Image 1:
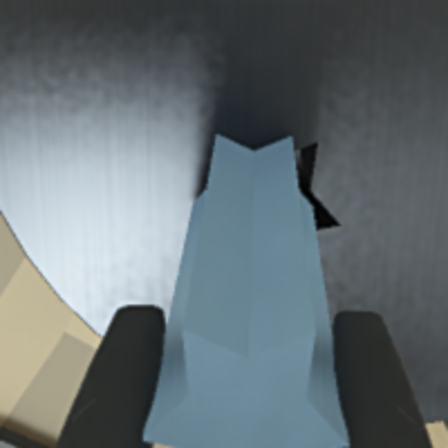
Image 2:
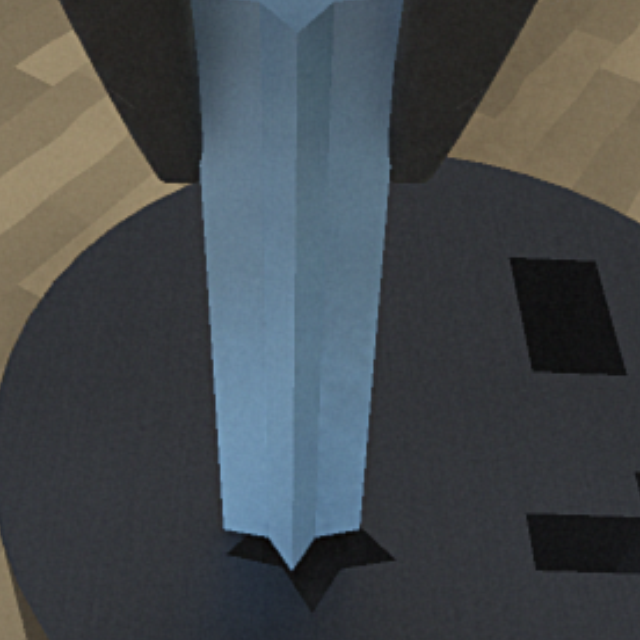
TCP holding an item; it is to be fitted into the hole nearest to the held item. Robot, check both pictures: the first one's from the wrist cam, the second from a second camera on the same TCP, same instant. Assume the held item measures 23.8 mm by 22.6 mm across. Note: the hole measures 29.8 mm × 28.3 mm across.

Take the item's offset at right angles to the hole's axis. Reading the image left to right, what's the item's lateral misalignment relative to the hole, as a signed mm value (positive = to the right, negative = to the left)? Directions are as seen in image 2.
-4 mm
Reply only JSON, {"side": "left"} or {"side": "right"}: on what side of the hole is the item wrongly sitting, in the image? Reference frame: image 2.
{"side": "left"}
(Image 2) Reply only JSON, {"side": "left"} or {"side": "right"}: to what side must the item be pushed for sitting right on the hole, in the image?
{"side": "right"}
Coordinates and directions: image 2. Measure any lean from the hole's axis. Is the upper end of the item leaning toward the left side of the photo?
Yes
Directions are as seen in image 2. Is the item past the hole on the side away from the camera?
Yes
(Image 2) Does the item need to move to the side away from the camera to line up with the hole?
No
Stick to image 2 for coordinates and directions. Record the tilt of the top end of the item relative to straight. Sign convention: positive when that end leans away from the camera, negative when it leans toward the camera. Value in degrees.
2.7°
